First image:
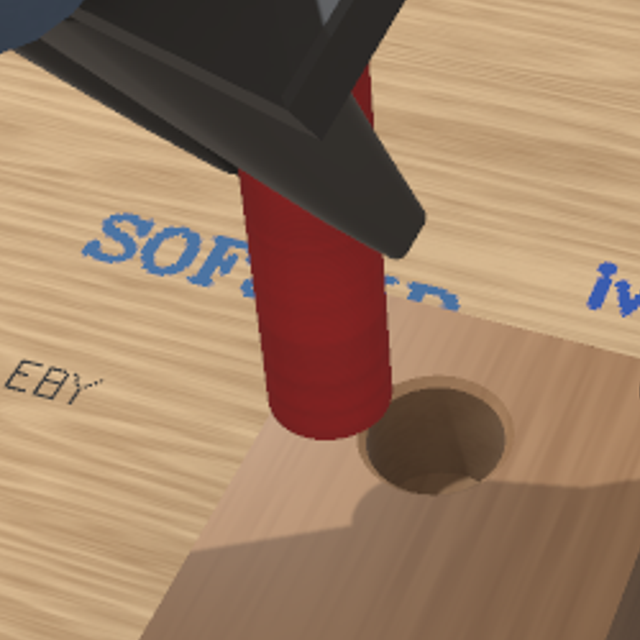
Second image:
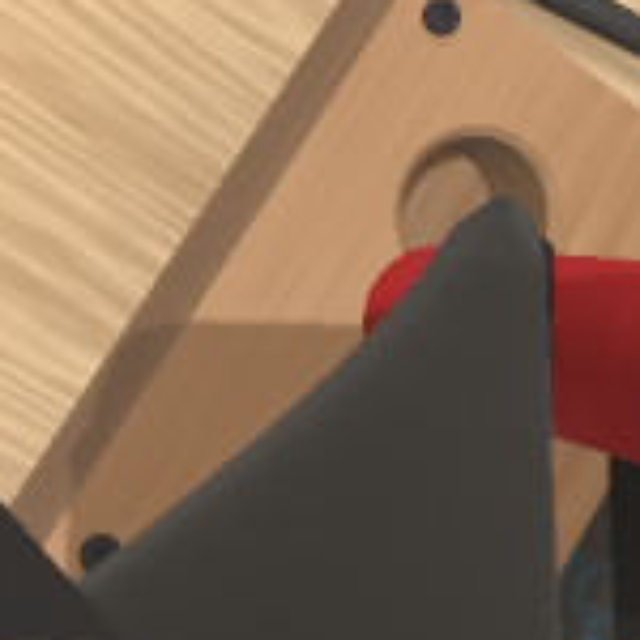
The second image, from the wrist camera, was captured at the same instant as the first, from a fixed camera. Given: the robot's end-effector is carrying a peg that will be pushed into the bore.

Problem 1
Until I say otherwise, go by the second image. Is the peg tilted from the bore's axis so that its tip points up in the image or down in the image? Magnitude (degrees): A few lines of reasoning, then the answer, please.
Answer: Tip at (430, 320)
30 mm back along its center line: (555, 343)
If it were straight, that would be at (555, 343)
The difference has a component of 0.0 px down in the image
At about 12.07 px/mm, that's 0.0 / 12.07 = 0.0 mm
Its tail end leans asin(0.0 / 30) = 0° that way
=> 0°
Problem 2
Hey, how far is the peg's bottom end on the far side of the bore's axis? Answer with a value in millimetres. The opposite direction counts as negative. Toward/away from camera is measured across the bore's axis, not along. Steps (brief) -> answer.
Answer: The second image: tip at (430, 320), bore at (479, 215)
The first image: tip at (331, 399), bore at (435, 434)
Let g be the gap along the axis, d the offset away from the second image's camera, and s the offset downward in the second image
s ≈ 11.6 mm
In the second image it looks -4.7 mm out along the axis: 0.37 g + 0.92 d - 0.07 s = -4.7
In the first image it looks 4.9 mm out along the axis: 0.65 g + 0.05 d - 0.76 s = 4.9
Solving: g = 22.1 mm, d = -13.1 mm
=> -13.1
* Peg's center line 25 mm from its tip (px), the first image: (316, 249)
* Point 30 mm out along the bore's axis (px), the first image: (427, 272)
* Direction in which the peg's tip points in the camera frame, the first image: [0.01, 0.75, 0.67]
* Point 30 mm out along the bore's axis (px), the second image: (593, 217)
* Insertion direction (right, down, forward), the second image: [-0.35, 0.06, 0.94]
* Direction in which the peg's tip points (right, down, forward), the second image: [-0.35, 0.06, 0.94]
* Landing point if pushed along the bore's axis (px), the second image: (361, 307)
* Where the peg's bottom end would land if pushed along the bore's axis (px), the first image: (342, 515)
